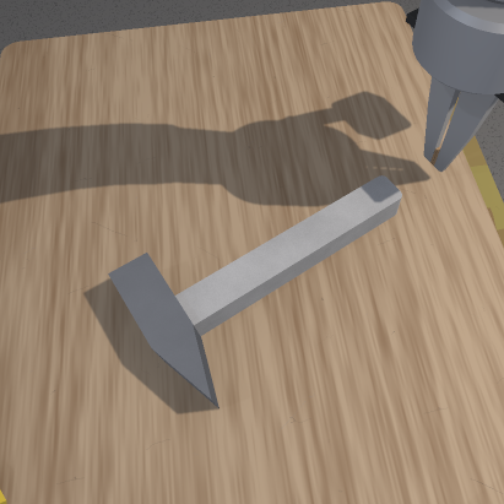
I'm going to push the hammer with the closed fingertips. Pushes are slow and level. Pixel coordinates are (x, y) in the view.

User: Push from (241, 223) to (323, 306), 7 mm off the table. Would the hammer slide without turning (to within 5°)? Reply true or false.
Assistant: false
